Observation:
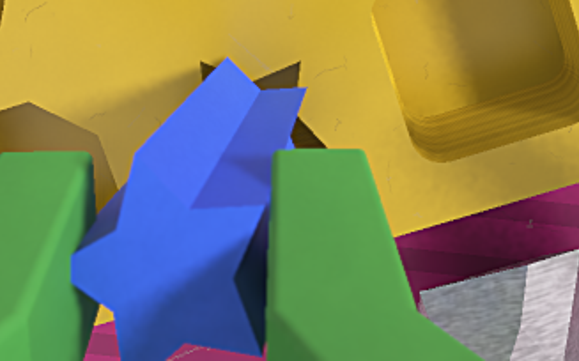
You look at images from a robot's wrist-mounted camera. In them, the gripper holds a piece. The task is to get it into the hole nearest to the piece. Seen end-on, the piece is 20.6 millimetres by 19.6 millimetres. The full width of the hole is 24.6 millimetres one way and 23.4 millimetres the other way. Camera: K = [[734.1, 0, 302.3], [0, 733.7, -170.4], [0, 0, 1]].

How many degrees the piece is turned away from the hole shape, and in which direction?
18° clockwise
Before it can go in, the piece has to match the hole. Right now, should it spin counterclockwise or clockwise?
counterclockwise
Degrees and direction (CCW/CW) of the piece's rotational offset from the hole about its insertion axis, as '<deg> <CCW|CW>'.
18 CW
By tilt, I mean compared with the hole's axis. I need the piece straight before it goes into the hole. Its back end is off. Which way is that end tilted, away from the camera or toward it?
Toward the camera.
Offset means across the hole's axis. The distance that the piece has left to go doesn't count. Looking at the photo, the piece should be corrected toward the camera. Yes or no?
No
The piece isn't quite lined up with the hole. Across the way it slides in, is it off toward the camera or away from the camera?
toward
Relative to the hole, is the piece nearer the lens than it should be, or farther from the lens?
Nearer
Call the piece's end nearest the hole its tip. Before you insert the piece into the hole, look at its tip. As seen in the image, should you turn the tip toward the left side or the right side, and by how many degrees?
The left side, 6 degrees
